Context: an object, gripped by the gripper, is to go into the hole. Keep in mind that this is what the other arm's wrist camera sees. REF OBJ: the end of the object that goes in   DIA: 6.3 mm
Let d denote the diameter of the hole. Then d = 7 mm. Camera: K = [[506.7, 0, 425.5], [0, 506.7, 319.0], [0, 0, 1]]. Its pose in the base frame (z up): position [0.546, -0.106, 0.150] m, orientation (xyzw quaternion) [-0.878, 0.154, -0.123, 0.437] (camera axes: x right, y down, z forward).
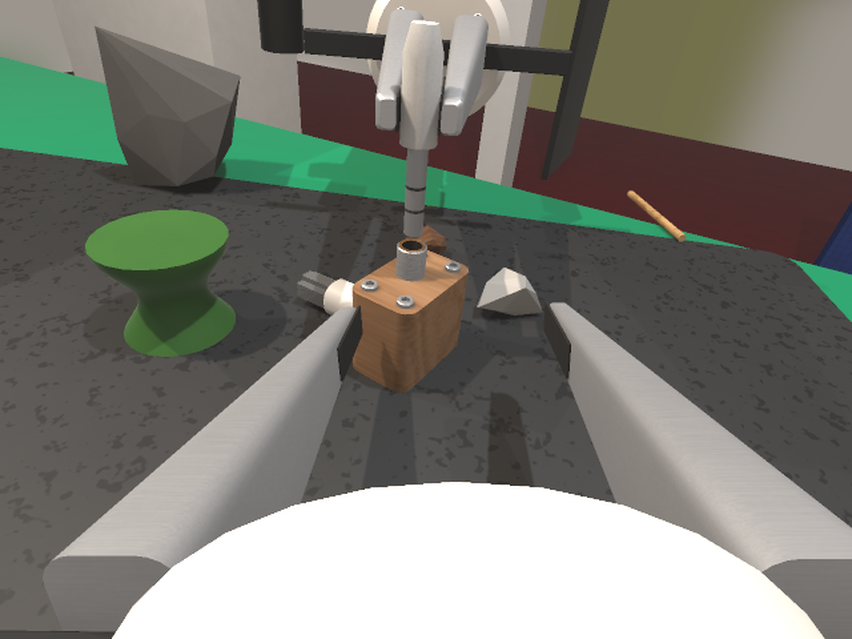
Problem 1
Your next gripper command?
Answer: It's lined up and straight, so push it straight in.

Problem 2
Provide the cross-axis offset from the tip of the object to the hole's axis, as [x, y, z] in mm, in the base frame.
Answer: [0.1, 0.2, 0.0]

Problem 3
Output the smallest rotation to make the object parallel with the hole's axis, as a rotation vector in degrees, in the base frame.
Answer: [0, 1, 0]

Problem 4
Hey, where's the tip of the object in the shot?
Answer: x=413, y=235

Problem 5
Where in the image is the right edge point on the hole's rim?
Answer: x=422, y=246

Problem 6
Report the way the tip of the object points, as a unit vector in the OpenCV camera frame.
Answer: [-0.07, 0.81, 0.59]

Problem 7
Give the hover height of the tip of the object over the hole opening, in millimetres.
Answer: 4 mm

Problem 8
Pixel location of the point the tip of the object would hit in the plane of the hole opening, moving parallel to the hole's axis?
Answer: x=412, y=245
